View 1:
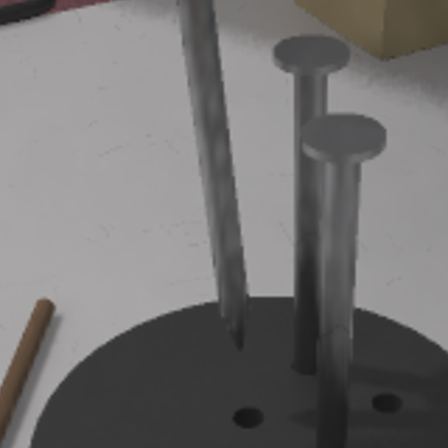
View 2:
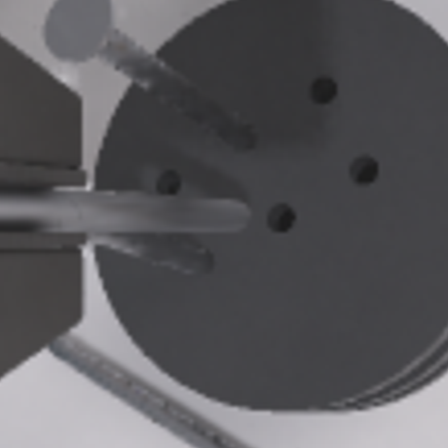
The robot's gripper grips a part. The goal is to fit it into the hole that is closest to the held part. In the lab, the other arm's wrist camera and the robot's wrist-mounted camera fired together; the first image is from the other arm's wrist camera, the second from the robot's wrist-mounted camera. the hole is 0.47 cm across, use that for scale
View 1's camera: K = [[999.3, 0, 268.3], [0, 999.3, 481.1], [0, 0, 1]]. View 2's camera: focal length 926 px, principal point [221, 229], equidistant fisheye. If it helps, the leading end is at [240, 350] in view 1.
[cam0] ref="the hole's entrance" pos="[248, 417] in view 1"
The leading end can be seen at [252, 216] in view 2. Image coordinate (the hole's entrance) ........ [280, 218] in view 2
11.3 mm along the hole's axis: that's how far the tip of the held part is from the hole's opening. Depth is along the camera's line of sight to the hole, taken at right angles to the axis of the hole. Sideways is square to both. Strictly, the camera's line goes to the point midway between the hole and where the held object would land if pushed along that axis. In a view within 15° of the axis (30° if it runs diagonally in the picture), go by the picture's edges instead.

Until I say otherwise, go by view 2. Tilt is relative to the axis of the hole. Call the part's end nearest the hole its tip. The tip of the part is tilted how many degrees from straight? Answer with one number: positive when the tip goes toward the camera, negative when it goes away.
-5.0°

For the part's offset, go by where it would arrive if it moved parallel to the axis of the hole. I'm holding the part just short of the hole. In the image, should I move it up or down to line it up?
up

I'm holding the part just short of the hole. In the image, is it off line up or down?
down

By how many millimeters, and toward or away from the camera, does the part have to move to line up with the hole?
1 mm away from the camera.

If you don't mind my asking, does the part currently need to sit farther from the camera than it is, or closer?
farther

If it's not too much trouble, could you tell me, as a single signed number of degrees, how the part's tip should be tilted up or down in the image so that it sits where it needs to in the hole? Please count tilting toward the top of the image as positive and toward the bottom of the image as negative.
-9.4°

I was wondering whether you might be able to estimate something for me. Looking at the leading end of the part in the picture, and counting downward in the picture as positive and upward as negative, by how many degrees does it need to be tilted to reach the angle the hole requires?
+9.4°

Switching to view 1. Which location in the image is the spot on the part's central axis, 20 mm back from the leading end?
[222, 215]

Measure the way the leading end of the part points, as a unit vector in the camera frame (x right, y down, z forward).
[0.10, 0.80, 0.60]

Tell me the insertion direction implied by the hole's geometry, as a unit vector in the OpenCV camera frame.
[0.02, 0.69, 0.72]

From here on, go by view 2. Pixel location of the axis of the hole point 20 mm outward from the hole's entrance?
[228, 188]

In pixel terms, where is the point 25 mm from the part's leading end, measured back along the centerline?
[171, 213]

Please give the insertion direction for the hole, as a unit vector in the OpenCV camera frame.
[0.41, 0.18, 0.89]

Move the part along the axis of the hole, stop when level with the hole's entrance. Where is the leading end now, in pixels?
[280, 231]

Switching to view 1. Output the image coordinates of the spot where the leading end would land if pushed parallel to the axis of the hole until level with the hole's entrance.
[242, 409]
